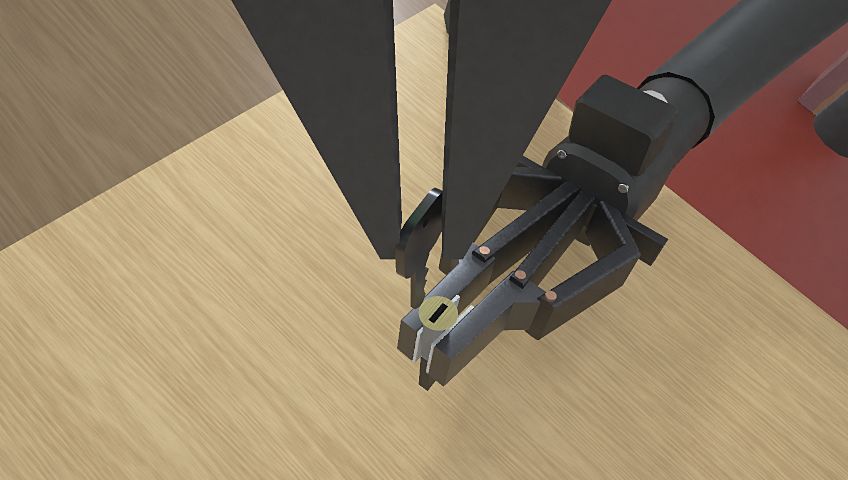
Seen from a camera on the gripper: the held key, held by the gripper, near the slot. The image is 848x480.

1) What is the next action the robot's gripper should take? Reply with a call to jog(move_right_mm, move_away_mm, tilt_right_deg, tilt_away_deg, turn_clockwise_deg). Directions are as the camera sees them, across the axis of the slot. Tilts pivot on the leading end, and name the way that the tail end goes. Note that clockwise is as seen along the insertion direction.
jog(7.1, 3.8, 1, 2, 6)
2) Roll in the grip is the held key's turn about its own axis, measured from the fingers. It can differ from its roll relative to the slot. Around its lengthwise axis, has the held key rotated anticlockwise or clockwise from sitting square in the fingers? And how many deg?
clockwise, 31°
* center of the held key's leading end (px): (419, 303)
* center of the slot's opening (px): (438, 313)
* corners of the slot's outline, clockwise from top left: (442, 302), (448, 306), (433, 323), (428, 319)
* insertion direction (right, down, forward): [-0.03, 0.61, 0.79]
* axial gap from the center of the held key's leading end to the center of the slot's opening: 12.1 mm
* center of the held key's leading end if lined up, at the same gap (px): (440, 295)
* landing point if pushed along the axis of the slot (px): (417, 320)
